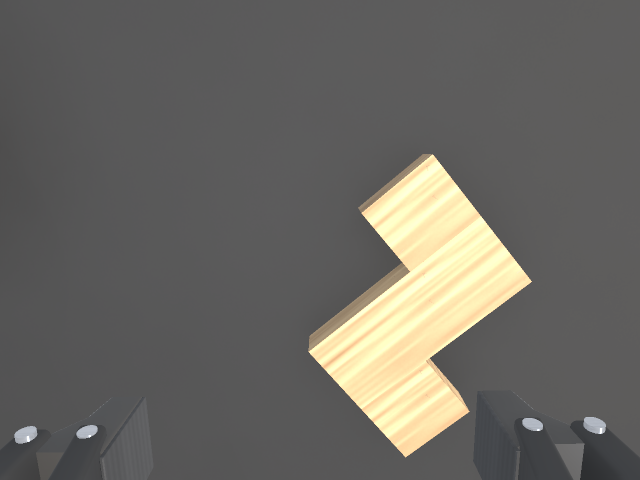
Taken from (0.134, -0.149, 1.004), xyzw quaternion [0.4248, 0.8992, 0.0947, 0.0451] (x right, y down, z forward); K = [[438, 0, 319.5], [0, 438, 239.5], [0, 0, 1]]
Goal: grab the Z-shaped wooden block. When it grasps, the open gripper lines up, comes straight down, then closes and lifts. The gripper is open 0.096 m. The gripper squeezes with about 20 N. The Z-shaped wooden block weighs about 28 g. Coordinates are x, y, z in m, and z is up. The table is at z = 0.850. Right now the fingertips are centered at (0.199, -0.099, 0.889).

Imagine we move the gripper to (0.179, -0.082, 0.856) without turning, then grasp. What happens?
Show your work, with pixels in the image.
Open fingertips: (253, 365) and (515, 361)
Their height above the table: 0.006 m
Way in: clear.
The fingers overlap it by 0.007 m from their tips.
Width at the pads: 0.053 m
Once gripped, the pads press on it about 20° from head-on.
Weight: about 28 g
Center of mass: (414, 310), 0.023 m horizontally from the middle of where it's gripped
The pads can hold that.
Answer: It's held firmly, and lifts cleanly.
